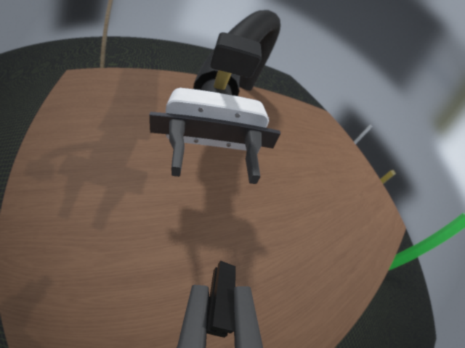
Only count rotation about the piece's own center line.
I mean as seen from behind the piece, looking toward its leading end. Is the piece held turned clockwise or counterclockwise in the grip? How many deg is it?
Clockwise, 25 deg
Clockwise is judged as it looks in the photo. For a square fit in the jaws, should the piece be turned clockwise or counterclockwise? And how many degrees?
Counterclockwise, 25 deg
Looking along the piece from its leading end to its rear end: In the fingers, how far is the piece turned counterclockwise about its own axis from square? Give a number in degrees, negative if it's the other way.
+25
